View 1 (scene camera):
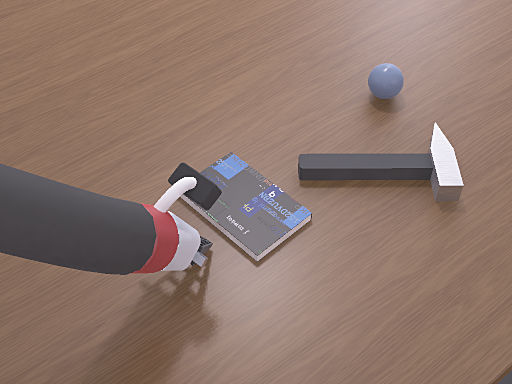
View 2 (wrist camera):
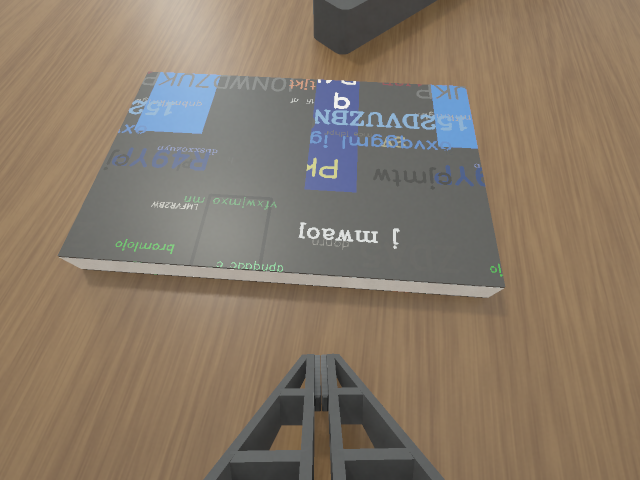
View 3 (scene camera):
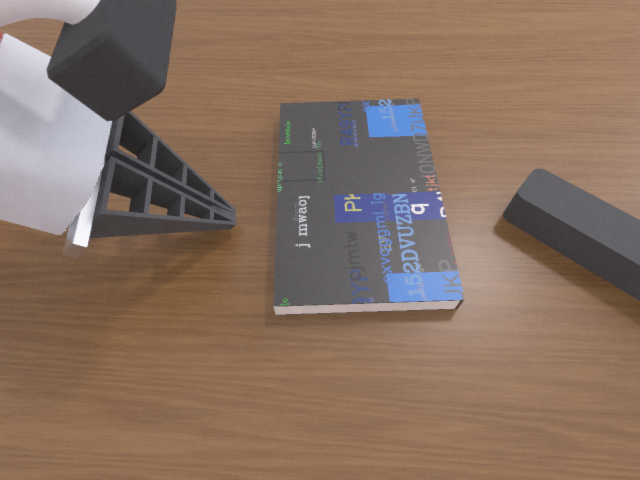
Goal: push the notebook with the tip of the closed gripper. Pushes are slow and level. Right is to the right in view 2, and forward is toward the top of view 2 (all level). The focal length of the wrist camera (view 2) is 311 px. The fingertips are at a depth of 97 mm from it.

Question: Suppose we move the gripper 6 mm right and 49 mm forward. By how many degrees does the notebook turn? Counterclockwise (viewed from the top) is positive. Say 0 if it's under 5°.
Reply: 9
